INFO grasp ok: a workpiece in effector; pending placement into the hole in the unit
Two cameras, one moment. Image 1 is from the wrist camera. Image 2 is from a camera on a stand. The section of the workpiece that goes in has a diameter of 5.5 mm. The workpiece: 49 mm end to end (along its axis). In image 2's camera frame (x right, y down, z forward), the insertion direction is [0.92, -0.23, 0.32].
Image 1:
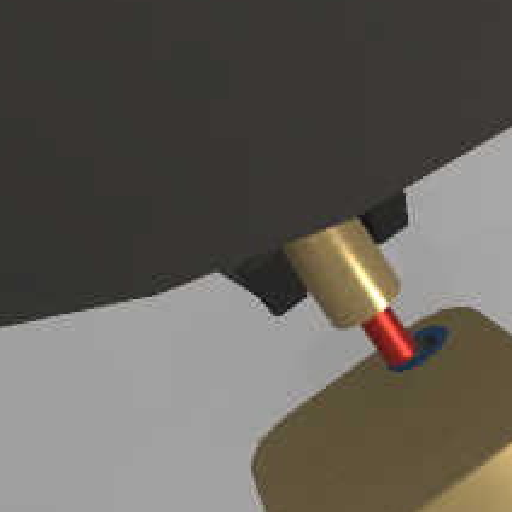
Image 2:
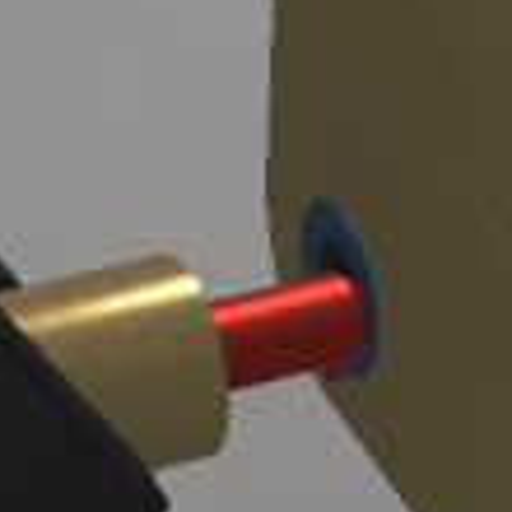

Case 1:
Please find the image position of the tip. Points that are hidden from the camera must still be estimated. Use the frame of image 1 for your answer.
[403, 357]

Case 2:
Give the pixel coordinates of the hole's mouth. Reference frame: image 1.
[417, 348]

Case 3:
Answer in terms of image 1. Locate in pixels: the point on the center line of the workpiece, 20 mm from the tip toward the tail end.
[334, 257]

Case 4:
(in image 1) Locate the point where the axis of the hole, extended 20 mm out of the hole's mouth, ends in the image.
[349, 247]

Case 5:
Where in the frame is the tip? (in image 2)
[355, 313]

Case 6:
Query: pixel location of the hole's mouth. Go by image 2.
[339, 288]

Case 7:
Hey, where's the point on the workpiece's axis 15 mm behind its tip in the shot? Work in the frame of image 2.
[124, 370]

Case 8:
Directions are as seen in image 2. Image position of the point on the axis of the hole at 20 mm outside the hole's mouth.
[31, 364]

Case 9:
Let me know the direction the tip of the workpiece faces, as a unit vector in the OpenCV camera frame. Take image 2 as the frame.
[0.92, -0.23, 0.32]

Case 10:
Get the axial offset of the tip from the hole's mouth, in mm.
0 mm

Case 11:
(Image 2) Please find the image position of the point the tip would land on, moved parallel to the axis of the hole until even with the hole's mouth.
[357, 312]

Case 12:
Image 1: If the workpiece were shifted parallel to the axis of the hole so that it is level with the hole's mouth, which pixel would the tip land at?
[404, 358]

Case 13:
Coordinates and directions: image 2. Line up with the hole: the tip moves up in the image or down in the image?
Up

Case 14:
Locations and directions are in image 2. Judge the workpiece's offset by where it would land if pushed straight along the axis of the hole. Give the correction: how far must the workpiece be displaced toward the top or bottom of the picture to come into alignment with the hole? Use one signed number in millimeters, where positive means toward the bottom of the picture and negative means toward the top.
-2 mm

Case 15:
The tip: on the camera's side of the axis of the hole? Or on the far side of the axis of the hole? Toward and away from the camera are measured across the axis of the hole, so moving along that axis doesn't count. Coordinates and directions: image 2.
Camera's side

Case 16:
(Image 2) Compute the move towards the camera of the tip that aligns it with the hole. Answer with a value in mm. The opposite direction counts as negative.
-2

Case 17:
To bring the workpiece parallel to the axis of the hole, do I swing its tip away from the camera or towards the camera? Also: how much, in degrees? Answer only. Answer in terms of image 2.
Towards, 0.2 degrees

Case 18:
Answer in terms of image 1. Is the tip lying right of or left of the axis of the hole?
Left
